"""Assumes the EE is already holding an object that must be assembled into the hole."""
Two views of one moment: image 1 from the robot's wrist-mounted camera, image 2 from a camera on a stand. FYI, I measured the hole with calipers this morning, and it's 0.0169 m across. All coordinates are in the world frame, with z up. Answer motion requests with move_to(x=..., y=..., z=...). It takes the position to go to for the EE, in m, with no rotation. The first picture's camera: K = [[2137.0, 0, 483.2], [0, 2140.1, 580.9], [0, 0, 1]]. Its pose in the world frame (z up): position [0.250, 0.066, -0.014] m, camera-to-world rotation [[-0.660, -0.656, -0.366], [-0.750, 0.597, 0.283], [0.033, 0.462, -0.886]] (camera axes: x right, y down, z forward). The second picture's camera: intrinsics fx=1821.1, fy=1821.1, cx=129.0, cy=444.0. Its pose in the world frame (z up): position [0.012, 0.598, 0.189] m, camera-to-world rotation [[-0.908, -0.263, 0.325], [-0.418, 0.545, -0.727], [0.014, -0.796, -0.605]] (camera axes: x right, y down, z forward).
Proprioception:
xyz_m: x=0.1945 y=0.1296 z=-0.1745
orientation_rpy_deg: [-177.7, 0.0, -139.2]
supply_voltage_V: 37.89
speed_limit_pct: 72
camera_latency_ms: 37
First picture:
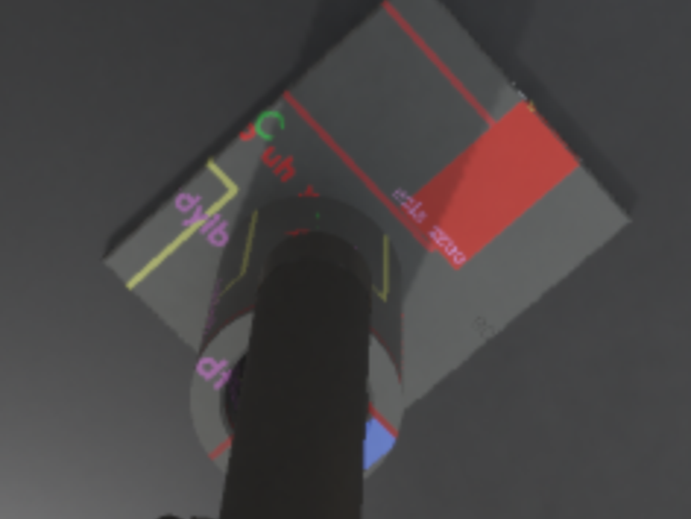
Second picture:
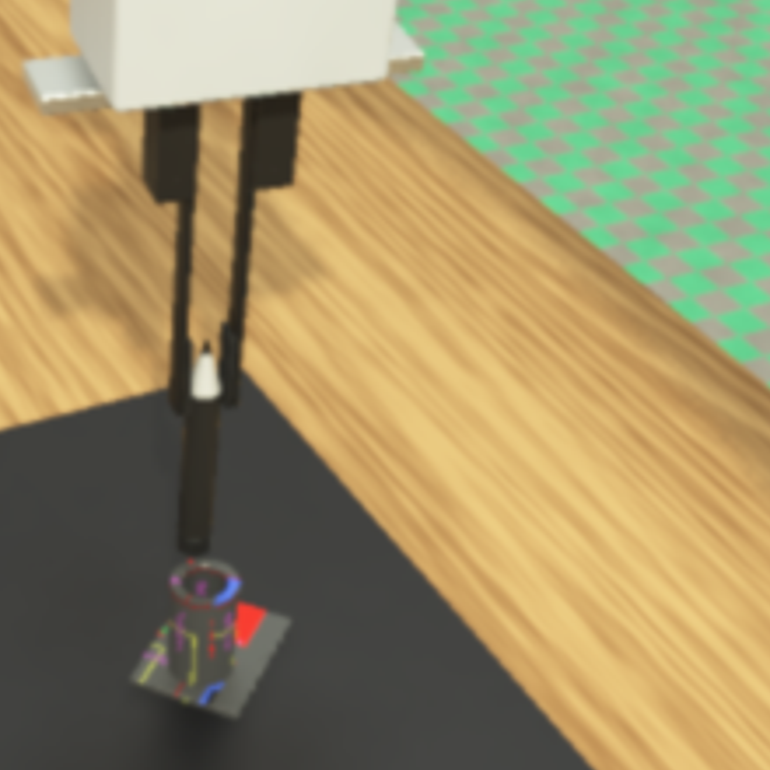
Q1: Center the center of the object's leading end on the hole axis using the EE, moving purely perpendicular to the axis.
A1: move_to(x=0.1845, y=0.1423, z=-0.1745)
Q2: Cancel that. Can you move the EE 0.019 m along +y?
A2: move_to(x=0.1945, y=0.1486, z=-0.1745)
